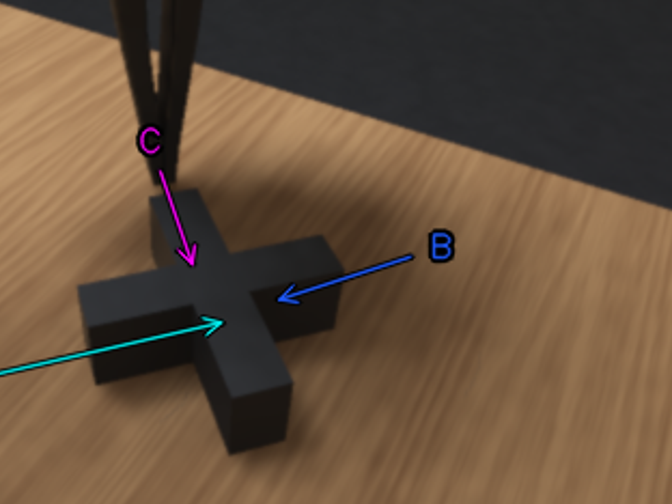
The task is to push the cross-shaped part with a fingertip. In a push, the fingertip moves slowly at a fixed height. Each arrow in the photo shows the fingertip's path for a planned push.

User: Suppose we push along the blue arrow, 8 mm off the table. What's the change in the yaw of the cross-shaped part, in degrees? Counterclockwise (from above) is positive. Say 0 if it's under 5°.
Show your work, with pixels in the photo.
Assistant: The push goes from (411, 256) to (279, 299).
In the photo, it goes mostly left.
The center of mass is at (211, 308). Projected to the push's height, it's at (211, 320).
The push's line passes through the center of mass.
Pushing left, through the center of mass, slides it with almost no turn.
Answer: 0
